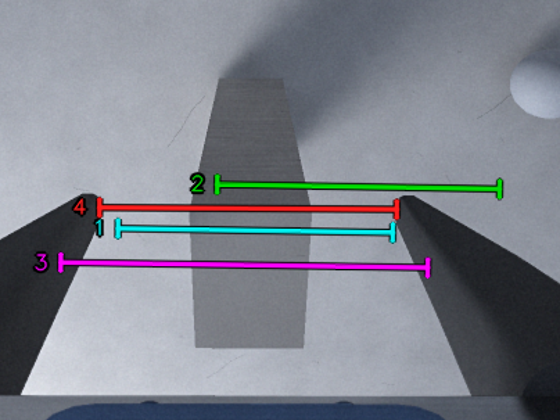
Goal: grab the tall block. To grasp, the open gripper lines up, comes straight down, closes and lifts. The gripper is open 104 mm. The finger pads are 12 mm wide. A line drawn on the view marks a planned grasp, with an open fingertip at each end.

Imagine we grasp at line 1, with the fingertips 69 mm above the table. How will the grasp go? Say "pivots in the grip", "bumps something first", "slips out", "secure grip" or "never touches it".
secure grip
